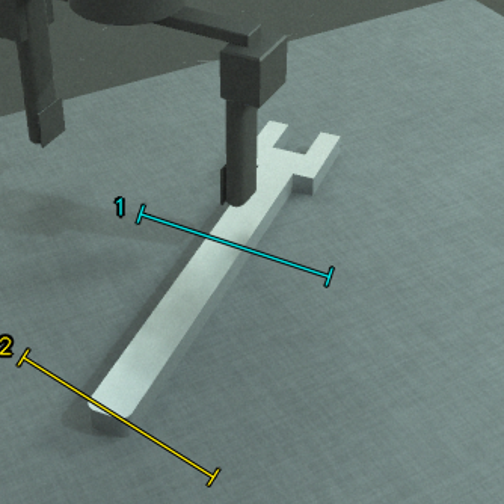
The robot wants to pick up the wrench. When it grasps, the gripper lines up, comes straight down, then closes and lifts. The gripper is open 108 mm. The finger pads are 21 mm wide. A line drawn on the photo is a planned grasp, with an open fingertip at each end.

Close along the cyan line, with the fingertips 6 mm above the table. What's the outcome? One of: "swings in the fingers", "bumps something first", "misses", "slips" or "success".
success
